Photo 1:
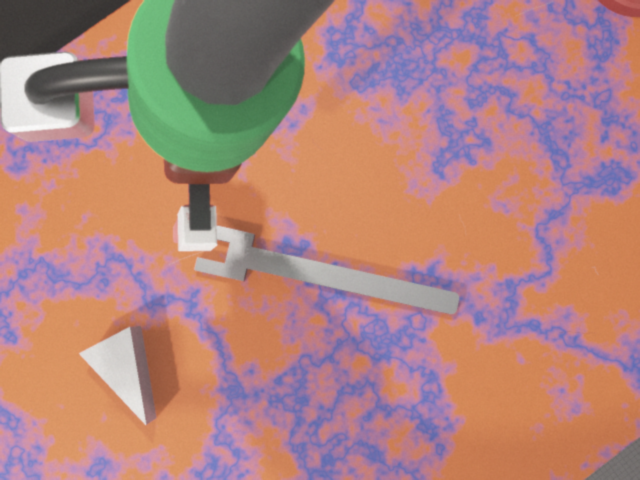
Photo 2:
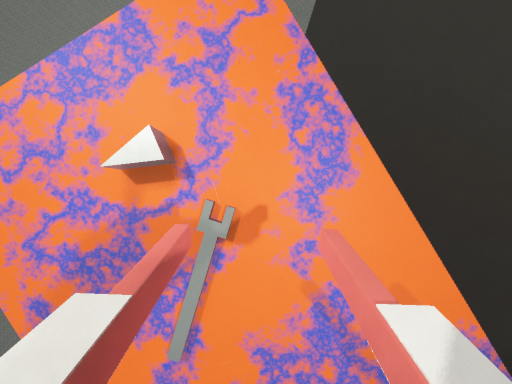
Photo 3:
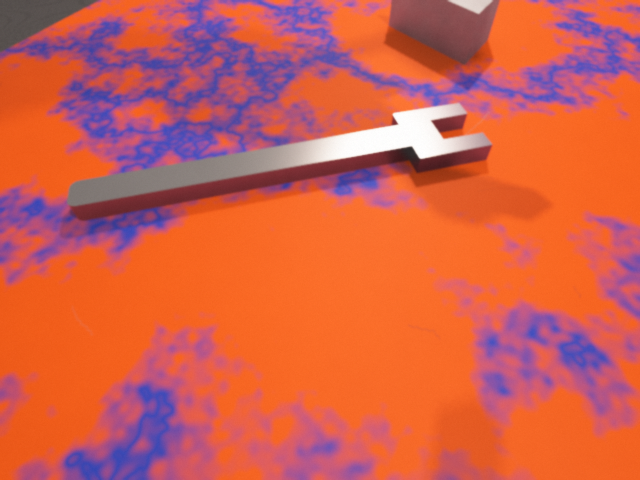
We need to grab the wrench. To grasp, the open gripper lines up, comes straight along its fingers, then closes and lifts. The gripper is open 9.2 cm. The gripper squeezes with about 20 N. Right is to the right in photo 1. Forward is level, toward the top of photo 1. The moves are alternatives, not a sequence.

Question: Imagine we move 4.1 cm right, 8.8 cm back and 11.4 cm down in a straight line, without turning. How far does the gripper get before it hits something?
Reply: All the way

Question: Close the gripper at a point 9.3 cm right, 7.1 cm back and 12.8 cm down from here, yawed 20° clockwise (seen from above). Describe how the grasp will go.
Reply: It's held firmly, and lifts cleanly.

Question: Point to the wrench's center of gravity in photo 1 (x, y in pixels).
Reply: (316, 272)
